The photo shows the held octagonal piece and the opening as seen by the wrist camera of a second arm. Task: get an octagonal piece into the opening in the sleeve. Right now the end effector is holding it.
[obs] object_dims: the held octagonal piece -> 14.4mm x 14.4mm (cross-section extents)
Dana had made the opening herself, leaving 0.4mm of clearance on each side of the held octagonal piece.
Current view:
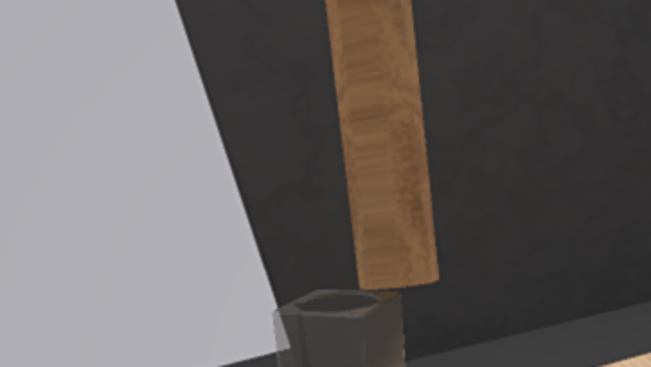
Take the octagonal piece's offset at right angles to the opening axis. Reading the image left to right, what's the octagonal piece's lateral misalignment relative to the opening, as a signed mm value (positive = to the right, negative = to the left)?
+12 mm

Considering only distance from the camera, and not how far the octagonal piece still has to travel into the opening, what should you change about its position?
Move it closer to the camera

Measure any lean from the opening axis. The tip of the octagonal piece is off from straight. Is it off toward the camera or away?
toward

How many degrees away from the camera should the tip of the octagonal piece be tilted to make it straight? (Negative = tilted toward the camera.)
8°

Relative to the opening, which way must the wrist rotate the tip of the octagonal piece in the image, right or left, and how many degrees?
Left, 2 degrees
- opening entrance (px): (338, 301)
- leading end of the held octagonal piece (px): (399, 284)
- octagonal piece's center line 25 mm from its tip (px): (385, 152)
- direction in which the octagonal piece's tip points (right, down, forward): [0.11, 0.98, 0.18]
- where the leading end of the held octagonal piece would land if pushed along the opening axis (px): (400, 294)
